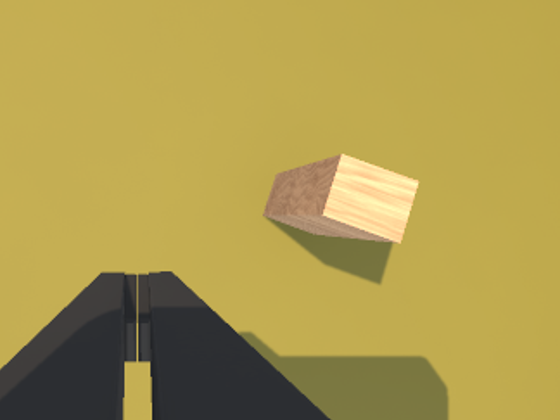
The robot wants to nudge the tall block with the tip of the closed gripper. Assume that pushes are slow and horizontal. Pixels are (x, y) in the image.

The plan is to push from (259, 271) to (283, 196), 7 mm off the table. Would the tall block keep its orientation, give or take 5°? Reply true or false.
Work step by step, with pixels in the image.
In the image, it goes mostly up.
The center of mass is at (326, 201). Projected to the push's height, it's at (299, 203).
The push's line passes left of the center of mass.
Pushing up, left of the center of mass, turns it clockwise.
Answer: false
